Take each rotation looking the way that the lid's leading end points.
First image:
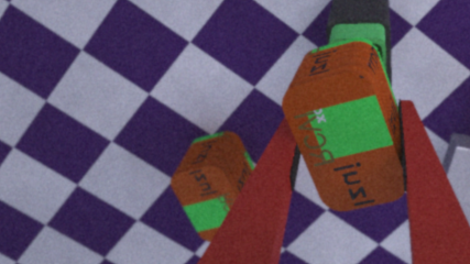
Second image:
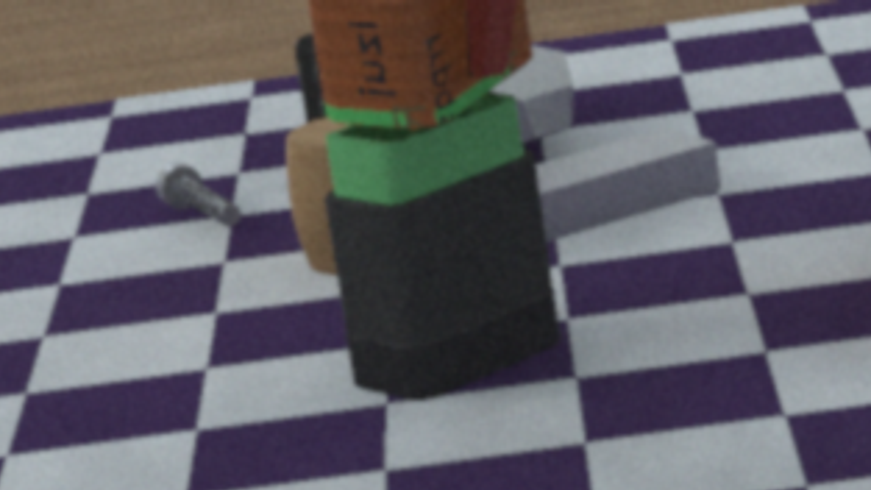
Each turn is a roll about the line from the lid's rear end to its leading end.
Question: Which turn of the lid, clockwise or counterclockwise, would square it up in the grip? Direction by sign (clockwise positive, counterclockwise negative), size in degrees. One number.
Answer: 18

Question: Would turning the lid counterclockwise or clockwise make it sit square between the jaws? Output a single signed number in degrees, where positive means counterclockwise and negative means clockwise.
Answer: -18
